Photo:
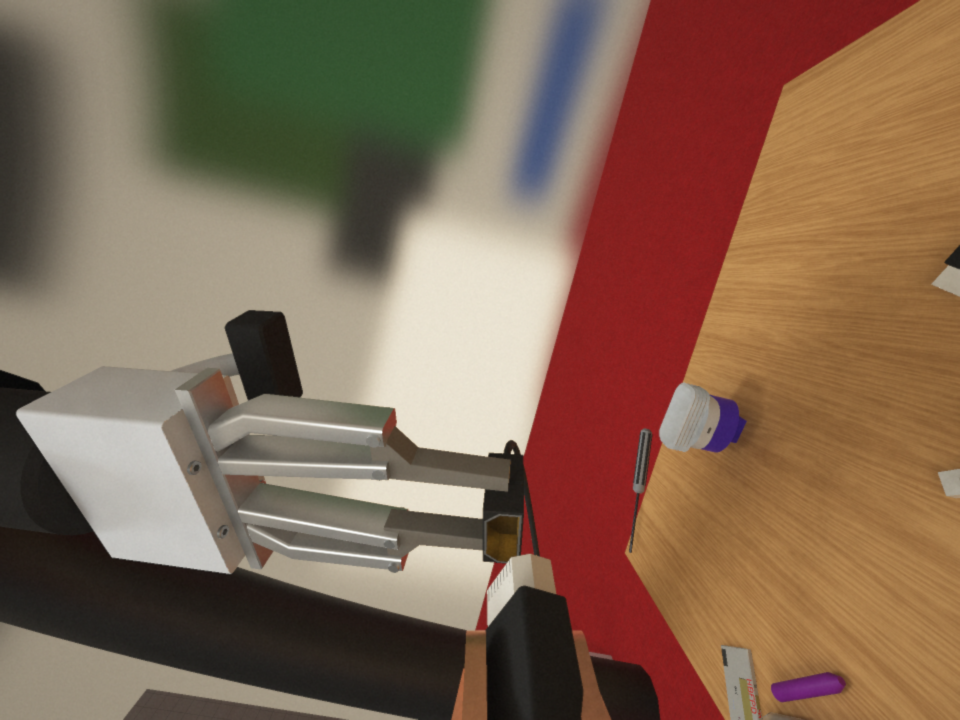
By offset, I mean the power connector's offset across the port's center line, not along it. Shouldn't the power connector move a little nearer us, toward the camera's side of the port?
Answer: No

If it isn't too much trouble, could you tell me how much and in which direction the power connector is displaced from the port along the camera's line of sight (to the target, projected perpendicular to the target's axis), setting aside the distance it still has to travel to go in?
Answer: 10.0 mm toward the camera

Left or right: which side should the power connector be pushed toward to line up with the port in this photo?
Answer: left

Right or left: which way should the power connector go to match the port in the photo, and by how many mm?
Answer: Left, 4.4 mm

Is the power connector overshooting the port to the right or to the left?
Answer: right

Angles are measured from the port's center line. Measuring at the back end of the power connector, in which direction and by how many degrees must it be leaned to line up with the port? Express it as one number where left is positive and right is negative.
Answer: +5°

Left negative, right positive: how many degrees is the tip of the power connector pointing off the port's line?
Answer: -5°

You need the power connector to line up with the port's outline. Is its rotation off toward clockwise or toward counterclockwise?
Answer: It's off toward clockwise.

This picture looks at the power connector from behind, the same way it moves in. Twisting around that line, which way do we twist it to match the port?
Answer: Counterclockwise.

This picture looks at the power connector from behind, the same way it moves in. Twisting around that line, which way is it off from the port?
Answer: Clockwise.
